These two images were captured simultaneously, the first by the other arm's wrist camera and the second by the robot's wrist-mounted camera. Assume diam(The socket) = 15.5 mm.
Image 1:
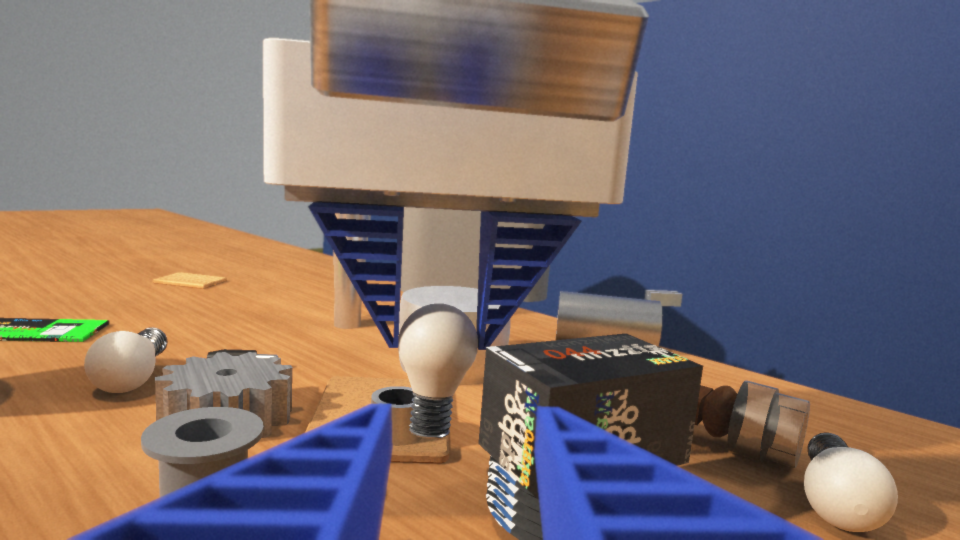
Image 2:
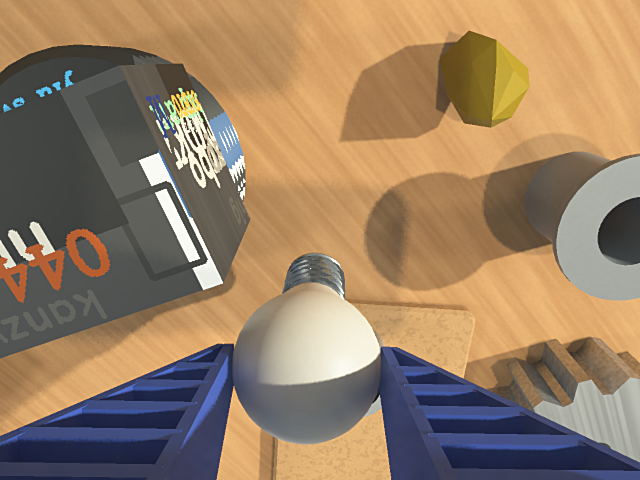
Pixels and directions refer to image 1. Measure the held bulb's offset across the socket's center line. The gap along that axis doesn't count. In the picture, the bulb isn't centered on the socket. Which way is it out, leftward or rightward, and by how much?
Rightward, 11.6 mm

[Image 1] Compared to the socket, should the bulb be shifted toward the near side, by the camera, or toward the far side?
Toward the far side, 31.0 mm.

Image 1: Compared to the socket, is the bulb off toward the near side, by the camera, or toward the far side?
Toward the near side, 31.0 mm.

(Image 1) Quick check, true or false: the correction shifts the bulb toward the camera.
False

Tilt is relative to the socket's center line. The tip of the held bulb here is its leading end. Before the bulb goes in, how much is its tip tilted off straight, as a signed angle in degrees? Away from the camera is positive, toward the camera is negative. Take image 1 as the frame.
-6.0°

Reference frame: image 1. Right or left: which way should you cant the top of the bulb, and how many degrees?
Left, 2.1 degrees

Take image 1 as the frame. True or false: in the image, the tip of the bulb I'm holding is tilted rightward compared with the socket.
False
